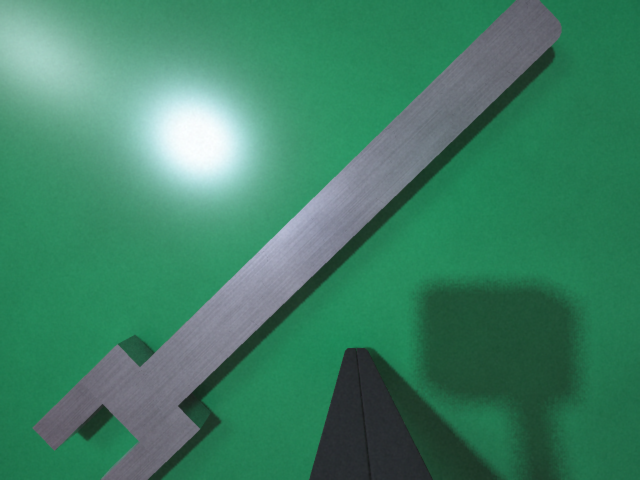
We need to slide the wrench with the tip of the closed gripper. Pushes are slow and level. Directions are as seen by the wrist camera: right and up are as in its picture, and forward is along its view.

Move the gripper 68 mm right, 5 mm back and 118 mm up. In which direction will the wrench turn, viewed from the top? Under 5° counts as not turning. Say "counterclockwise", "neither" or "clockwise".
neither
